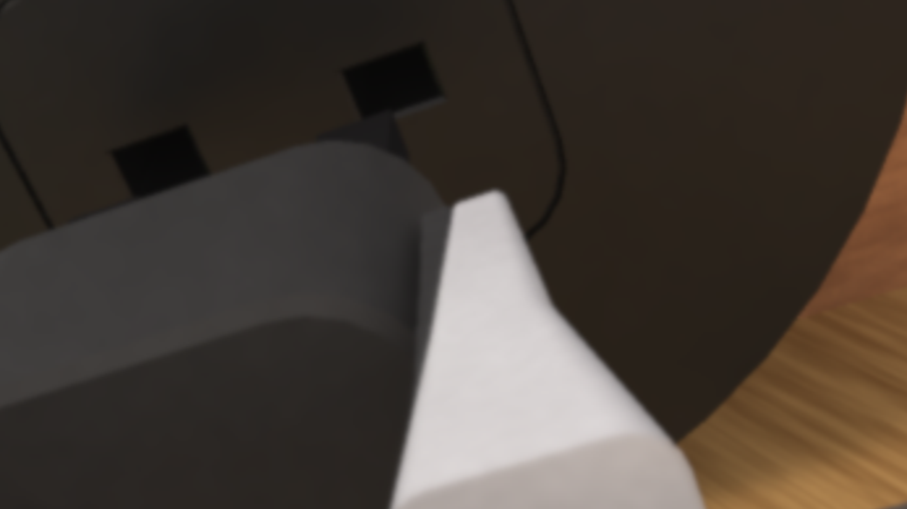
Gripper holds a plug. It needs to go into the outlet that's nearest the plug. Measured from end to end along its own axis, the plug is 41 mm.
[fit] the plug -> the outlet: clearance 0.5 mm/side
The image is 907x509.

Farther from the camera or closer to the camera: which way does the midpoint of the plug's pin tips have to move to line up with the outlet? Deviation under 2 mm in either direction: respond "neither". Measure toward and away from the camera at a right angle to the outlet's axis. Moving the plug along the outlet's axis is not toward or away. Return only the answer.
neither

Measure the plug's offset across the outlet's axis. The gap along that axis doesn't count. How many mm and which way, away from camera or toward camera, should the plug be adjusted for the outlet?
1 mm toward the camera.

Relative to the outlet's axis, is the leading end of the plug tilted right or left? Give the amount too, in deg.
0°

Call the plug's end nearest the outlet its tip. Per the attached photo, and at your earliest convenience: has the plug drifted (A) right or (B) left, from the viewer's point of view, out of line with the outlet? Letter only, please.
B

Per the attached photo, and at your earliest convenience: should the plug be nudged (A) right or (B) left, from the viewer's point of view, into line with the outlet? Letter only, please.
A

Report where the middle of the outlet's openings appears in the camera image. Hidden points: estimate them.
(273, 126)

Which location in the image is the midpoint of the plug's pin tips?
(237, 184)

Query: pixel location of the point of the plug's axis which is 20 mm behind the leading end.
(203, 303)

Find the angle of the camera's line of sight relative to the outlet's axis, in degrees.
24

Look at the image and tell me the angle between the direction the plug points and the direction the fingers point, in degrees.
0

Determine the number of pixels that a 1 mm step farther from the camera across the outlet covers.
10.6

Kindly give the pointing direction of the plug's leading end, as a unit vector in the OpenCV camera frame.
[0.02, -0.51, 0.86]

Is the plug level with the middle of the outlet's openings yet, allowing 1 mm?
no

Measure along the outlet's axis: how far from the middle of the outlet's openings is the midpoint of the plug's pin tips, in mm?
11 mm

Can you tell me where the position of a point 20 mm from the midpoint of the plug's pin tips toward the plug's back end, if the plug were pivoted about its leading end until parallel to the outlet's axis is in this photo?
(203, 303)

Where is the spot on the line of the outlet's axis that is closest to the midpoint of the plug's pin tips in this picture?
(260, 180)

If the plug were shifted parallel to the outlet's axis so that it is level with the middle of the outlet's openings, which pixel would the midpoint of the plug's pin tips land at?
(252, 130)
